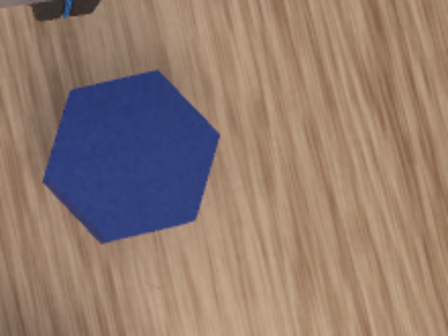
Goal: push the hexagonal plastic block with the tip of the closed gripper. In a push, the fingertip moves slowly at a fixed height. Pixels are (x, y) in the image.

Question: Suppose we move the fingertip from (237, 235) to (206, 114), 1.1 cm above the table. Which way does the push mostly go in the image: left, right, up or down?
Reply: up

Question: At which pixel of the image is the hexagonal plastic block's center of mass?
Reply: (128, 158)

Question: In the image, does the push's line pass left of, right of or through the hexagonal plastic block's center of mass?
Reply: Right of it

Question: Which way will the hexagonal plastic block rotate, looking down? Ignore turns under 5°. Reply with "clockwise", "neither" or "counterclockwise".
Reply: counterclockwise
